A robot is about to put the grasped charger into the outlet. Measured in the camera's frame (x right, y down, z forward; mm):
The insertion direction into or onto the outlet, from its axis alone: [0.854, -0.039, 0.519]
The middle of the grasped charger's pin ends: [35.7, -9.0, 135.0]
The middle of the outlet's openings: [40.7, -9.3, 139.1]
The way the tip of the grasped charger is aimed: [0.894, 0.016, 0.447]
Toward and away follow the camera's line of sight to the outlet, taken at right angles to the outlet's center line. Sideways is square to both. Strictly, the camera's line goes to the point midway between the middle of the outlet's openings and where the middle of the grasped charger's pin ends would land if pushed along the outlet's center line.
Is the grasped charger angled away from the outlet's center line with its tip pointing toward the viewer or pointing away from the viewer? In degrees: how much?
5° toward
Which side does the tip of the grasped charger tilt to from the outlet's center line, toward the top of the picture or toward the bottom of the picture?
down
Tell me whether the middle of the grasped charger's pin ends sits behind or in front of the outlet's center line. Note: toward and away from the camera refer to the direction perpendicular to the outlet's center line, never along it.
in front
